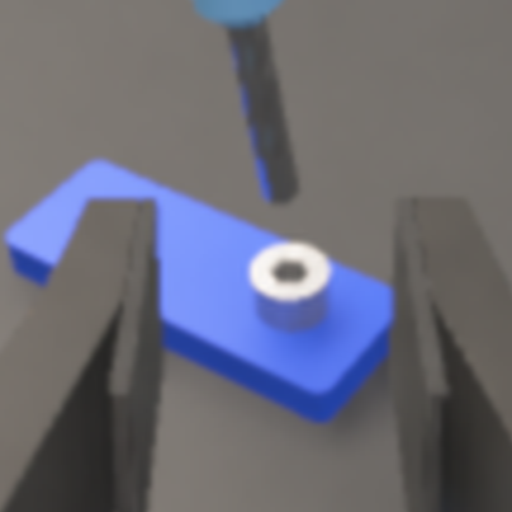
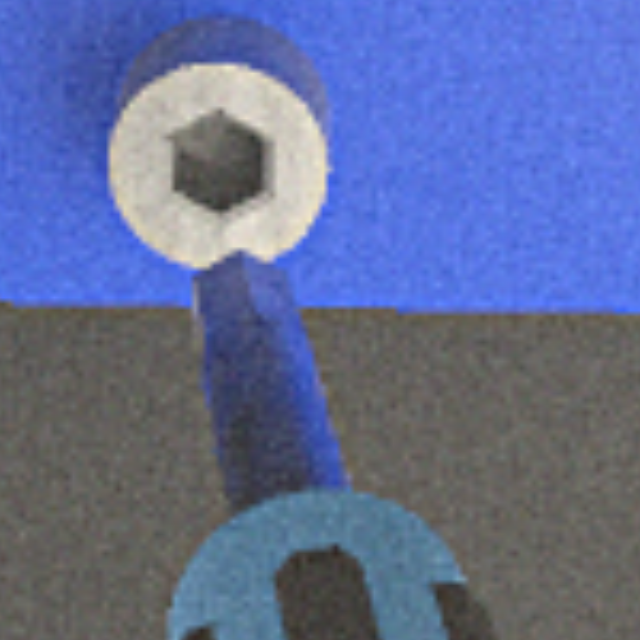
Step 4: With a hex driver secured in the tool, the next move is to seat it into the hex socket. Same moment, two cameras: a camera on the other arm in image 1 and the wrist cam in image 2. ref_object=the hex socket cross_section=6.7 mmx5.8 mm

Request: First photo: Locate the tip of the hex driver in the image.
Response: (282, 195)
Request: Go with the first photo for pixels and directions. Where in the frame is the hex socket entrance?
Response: (290, 270)
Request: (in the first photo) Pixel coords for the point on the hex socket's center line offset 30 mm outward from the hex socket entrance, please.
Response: (283, 139)
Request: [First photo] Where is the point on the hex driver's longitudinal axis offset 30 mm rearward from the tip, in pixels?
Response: (251, 47)
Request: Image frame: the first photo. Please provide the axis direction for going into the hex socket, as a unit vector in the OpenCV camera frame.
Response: [0.05, 0.73, 0.68]
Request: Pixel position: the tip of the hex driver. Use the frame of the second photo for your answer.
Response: (240, 296)
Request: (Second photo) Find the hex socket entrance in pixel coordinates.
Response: (218, 169)
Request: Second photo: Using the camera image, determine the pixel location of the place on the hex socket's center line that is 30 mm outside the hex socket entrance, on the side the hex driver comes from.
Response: (193, 380)
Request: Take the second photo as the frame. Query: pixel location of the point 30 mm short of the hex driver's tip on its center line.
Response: (297, 534)
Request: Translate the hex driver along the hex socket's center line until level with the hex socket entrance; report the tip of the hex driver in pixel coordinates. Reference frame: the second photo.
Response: (250, 192)
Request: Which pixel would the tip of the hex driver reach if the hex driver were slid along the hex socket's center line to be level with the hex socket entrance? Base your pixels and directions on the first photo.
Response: (285, 261)
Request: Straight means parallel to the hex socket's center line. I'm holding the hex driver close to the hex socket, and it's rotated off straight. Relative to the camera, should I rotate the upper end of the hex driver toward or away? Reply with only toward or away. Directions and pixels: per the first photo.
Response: toward
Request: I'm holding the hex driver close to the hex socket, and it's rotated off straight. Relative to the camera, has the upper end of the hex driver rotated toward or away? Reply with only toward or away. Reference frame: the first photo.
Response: away
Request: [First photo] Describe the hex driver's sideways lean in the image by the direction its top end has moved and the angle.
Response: Left, 7°
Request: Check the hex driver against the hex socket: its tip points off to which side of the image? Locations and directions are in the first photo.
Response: Right
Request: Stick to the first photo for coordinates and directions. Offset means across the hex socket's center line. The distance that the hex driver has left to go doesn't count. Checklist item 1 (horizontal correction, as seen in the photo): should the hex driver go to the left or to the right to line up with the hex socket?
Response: Right
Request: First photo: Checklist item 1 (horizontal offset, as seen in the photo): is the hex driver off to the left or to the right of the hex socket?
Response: Left
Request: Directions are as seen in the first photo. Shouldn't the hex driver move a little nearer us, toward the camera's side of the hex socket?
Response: Yes
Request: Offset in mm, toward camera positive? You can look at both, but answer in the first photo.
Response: -2 mm
